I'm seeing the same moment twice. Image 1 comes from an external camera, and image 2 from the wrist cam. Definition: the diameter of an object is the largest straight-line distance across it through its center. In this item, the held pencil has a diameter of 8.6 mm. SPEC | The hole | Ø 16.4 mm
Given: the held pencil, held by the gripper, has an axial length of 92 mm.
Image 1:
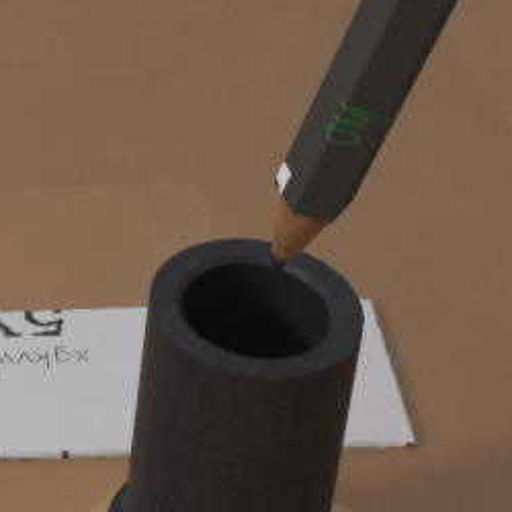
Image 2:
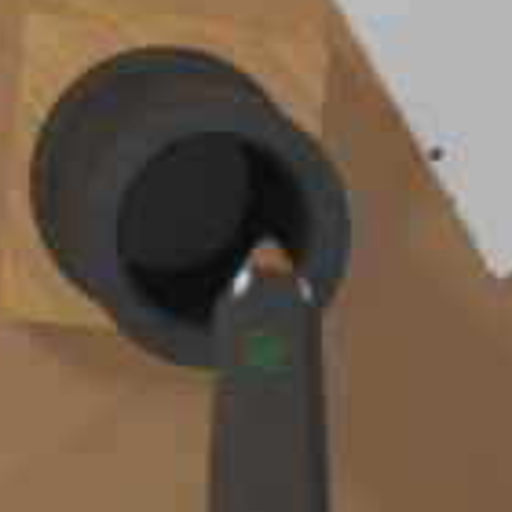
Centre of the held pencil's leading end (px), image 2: (267, 238)
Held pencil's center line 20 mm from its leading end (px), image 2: (268, 338)
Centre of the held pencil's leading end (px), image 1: (273, 270)

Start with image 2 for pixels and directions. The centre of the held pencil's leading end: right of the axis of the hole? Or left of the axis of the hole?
Right

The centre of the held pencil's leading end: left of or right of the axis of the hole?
Right

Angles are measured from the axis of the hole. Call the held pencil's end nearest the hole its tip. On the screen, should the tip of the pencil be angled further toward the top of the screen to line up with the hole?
No

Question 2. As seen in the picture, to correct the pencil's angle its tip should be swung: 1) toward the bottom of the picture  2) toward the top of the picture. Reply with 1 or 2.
1
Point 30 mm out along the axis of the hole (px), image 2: (275, 291)
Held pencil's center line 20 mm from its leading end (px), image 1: (328, 161)
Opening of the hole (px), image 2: (217, 235)
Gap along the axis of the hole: 2.2 mm
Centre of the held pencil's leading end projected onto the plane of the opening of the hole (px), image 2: (263, 235)
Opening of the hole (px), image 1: (256, 305)
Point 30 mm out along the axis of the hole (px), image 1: (289, 81)
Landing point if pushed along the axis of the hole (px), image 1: (271, 285)

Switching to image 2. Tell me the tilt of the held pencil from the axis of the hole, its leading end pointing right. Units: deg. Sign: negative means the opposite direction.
9
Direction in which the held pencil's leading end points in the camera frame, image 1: [-0.16, 0.68, 0.71]
